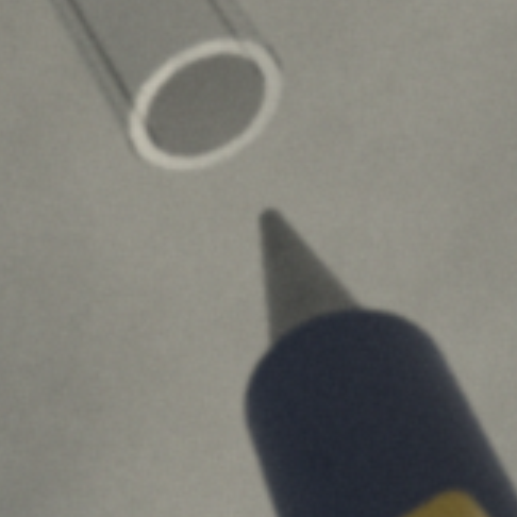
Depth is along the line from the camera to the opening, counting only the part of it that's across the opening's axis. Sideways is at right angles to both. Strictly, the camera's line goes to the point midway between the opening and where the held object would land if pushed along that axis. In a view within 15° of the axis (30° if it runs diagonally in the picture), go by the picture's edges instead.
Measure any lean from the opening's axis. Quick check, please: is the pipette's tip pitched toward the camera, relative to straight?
No
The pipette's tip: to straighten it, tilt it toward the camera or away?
Toward, by 21°.
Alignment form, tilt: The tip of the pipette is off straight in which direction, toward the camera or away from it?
The tip is off straight by 21° away from the camera.
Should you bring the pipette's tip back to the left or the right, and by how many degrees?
The left, 4°
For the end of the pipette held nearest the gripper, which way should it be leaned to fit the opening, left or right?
right
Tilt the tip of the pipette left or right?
Left
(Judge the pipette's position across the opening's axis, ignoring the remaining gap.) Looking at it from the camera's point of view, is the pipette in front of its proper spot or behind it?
behind
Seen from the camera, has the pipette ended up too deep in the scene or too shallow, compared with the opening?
Too deep
